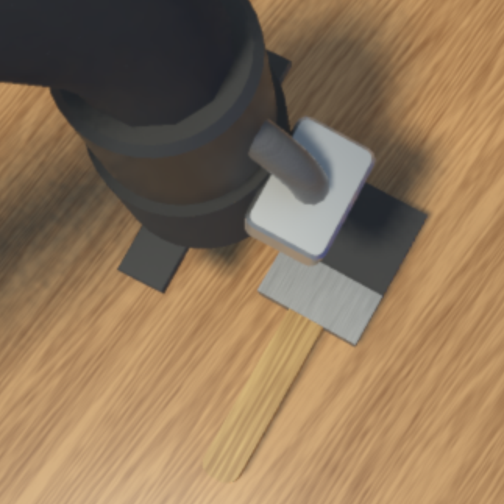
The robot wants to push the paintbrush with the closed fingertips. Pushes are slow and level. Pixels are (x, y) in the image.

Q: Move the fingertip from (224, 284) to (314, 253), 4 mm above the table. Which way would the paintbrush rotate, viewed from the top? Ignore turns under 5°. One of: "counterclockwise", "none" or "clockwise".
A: clockwise

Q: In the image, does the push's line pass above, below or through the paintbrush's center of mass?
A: Above it

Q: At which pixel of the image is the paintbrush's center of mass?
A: (315, 303)

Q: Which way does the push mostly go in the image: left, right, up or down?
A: right
